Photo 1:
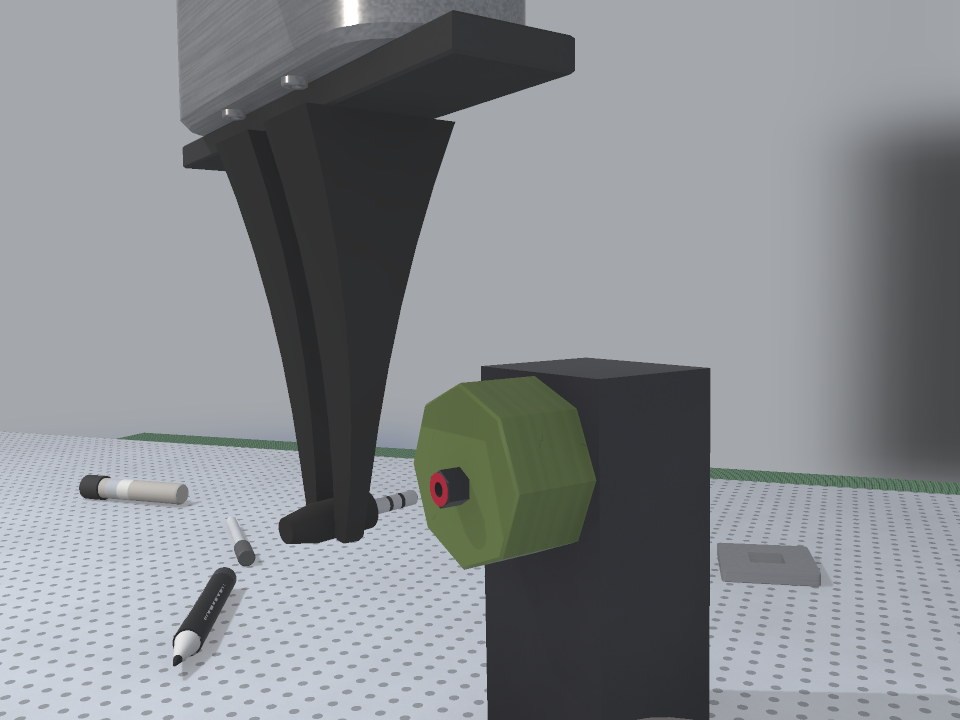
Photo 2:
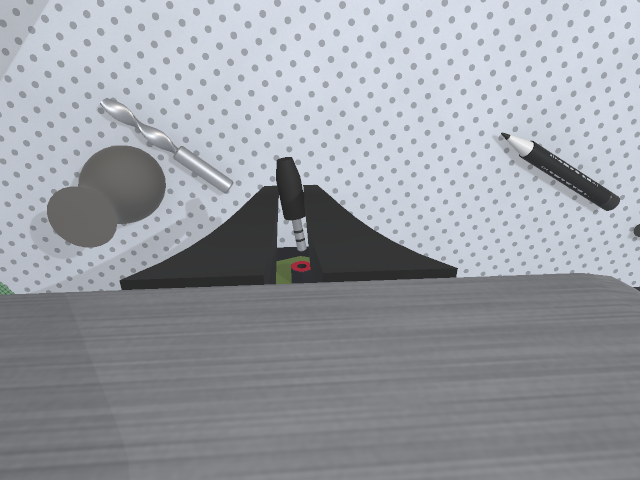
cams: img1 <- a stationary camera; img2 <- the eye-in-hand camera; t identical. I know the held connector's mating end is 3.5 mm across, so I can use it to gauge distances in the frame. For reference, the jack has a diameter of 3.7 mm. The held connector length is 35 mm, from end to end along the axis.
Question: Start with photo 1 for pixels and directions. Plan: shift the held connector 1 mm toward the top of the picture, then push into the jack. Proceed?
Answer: Not yet. Tilt the held connector's tail end 4 deg toward the top of the picture and 8 deg away from the viewer, pivoting on its tip. Then make that move, and slide it straight in.
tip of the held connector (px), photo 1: (414, 496)
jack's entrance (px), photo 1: (438, 489)
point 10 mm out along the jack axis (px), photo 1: (402, 495)
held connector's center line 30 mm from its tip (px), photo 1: (306, 525)
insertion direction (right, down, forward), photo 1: [0.82, -0.06, 0.56]
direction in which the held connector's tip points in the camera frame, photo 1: [0.72, -0.10, 0.68]
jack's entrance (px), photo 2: (301, 266)
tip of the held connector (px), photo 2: (302, 249)
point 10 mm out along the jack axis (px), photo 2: (301, 242)
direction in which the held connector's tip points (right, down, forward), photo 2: [0.16, 0.90, 0.40]
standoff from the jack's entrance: 7 mm
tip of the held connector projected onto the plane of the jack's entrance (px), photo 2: (302, 265)
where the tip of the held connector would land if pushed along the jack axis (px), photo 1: (438, 492)
